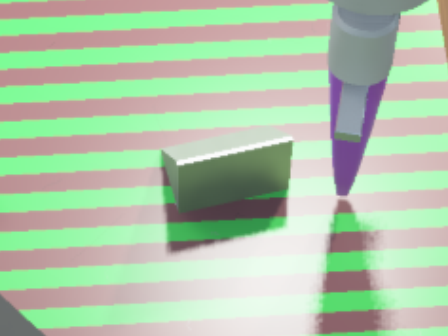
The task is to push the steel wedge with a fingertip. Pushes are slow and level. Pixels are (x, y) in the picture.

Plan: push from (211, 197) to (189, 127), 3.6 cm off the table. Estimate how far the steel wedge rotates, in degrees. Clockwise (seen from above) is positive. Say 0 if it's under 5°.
43
